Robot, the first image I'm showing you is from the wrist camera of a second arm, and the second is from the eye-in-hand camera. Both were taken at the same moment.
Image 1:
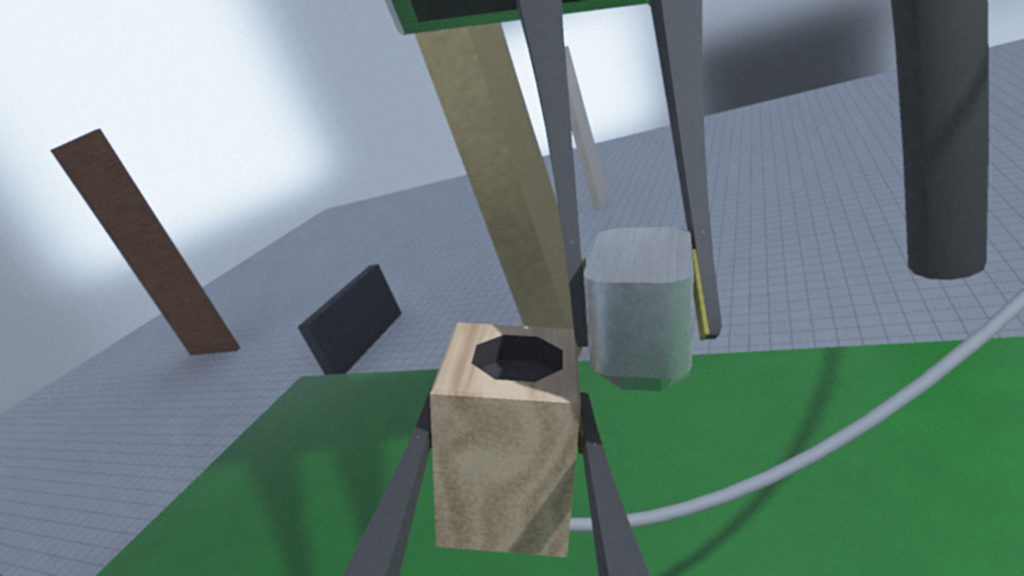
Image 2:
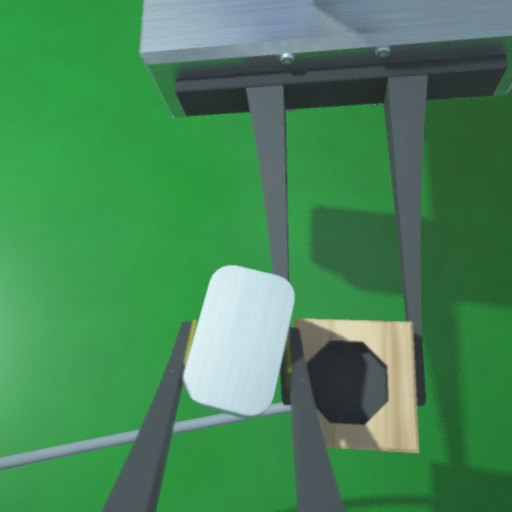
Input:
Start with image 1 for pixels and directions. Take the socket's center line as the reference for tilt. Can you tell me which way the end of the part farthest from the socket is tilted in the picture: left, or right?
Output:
Left
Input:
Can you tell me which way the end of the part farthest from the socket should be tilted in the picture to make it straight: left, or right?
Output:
Right
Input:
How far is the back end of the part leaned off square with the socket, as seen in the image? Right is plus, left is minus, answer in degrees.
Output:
-8°
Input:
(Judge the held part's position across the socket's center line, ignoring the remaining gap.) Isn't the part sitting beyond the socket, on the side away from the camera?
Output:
No
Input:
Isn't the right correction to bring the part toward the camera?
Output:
No
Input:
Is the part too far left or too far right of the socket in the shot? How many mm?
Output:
Right, 31.8 mm
